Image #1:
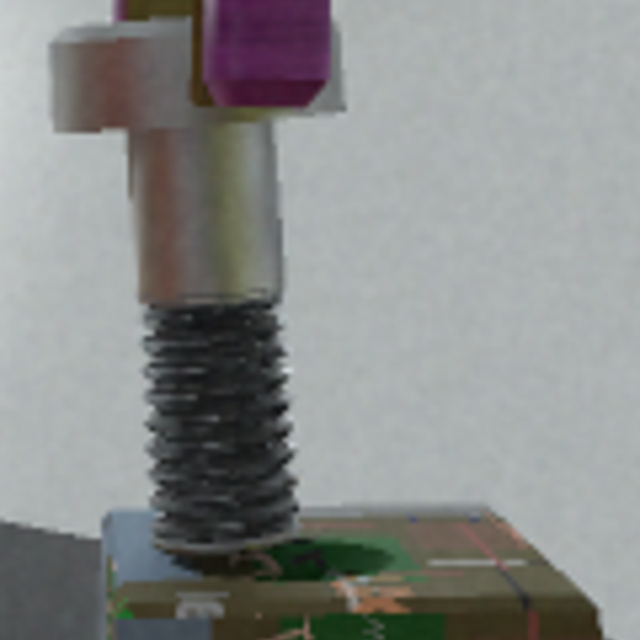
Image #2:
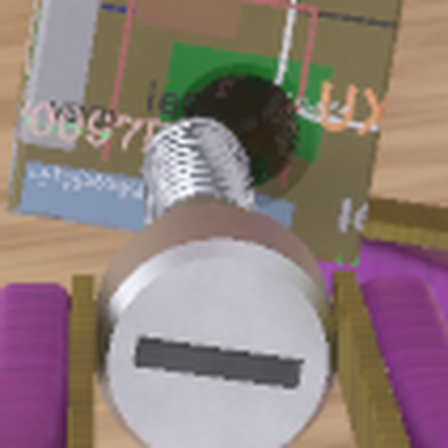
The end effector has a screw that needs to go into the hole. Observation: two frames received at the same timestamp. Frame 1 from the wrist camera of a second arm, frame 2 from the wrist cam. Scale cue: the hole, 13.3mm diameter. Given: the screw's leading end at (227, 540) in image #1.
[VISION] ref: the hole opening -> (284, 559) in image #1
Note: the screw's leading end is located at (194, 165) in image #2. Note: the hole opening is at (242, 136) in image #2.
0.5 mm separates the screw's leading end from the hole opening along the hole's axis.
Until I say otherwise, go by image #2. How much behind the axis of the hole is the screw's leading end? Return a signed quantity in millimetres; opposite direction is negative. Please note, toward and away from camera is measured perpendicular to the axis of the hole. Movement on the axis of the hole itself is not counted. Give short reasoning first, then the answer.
Image #2: leading end at (194, 165), hole at (242, 136)
Image #1: leading end at (227, 540), hole at (284, 559)
Let g be the gap along the axis, d the offset away from image #2's camera, and s the offset to the right in image #2
s ≈ -5.8 mm
In image #2 it looks 1.9 mm out along the axis: 0.36 g + 0.93 d + 0.03 s = 1.9
In image #1 it looks 1.3 mm out along the axis: 0.98 g - 0.07 d - 0.16 s = 1.3
Solving: g = 0.5 mm, d = 2.0 mm
So: 2.0

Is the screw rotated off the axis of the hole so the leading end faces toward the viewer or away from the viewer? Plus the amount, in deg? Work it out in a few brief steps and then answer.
If it were straight, the screw would be seen about 22° from end-on
It's seen about 26° from end-on
Its rear end leans 26 - 22 = 4° away from the viewer, so its leading end points toward the viewer
So: toward, 4°

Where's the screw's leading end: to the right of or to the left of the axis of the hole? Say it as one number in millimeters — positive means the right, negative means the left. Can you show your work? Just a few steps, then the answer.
Leading end at (194, 165), hole at (242, 136)
Gap along the axis ≈ 0.5 mm
Pushed straight in, it lands at (194, 163)
Its miss has a component of 51.8 px to the left
Scale that way ≈ 8.88 px/mm
Offset = 51.8 / 8.88 = 5.8 mm
So: -5.8
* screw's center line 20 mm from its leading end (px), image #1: (209, 271)
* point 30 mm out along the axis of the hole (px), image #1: (283, 147)
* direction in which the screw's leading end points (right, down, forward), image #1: [0.07, 0.99, -0.15]
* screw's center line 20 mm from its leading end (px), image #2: (205, 256)
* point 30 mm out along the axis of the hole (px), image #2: (266, 252)
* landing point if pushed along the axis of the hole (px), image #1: (227, 548)

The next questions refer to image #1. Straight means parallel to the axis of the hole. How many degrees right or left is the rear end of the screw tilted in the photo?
4° left.

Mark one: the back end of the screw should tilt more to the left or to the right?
right
